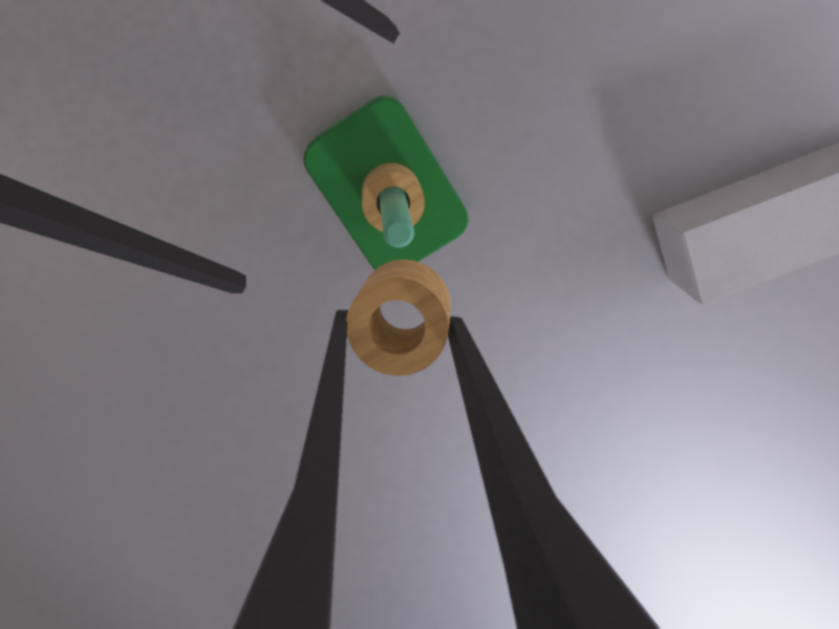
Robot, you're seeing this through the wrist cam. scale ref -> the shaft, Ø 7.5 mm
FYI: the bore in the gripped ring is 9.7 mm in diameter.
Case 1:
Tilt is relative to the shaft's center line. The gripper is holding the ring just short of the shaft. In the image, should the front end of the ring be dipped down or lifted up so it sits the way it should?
up
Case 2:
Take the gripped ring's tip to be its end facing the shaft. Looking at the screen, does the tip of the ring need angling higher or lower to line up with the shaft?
Higher
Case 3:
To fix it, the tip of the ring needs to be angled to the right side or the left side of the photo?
It needs to be angled to the left side.
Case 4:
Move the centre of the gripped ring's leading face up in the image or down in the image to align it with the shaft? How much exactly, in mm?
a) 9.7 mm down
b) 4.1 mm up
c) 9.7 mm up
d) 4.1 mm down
b
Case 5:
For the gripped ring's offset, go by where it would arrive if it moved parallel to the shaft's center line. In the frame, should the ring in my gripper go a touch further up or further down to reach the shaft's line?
up
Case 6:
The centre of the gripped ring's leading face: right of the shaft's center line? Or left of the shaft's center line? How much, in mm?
Left, 0.5 mm
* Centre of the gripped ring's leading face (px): [405, 304]
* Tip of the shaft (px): [398, 233]
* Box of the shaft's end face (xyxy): [387, 222, 410, 244]
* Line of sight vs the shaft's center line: 14°
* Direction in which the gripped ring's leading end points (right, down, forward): [0.07, -0.26, 0.96]
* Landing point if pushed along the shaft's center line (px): [396, 250]
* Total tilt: 9°
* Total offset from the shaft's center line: 4.2 mm
